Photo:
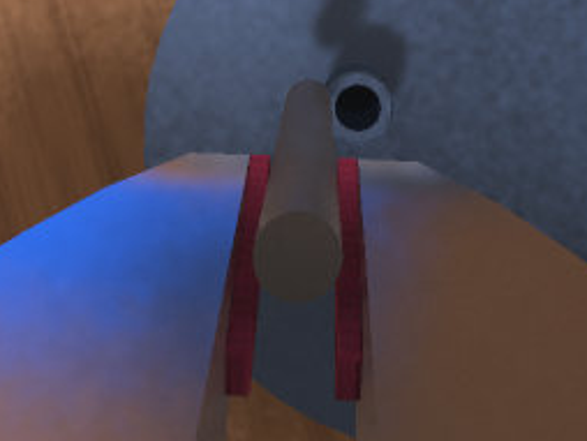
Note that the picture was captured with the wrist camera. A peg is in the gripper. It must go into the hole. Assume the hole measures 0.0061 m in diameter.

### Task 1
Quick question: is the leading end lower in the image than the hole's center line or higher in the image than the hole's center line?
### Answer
Higher
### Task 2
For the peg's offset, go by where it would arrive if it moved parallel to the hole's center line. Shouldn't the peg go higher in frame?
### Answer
No
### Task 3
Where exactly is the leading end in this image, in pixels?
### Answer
(308, 102)
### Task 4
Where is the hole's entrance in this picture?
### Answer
(357, 107)
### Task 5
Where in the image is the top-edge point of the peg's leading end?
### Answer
(308, 79)
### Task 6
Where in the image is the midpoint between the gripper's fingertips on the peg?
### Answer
(303, 174)
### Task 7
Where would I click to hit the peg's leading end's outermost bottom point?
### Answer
(308, 125)
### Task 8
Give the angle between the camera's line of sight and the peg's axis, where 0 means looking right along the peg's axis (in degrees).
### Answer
8 degrees
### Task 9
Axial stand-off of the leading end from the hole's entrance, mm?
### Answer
Can't tell exactly from nearly end-on: about 0 to 13 mm. A look from the side would help.
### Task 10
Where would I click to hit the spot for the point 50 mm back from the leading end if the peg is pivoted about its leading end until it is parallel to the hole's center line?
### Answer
(302, 184)
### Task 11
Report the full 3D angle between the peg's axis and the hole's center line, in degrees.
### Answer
0 degrees
